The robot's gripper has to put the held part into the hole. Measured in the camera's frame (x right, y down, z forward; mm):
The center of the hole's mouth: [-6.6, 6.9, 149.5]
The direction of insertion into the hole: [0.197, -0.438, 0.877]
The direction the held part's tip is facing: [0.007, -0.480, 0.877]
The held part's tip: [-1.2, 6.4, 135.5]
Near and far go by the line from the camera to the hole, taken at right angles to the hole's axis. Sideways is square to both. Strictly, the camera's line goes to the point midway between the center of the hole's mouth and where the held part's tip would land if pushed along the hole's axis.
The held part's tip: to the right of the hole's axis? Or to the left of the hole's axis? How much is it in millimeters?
right, 4.6 mm
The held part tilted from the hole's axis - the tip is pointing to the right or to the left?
left
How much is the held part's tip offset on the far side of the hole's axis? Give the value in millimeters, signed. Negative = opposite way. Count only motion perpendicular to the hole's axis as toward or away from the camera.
-9.1
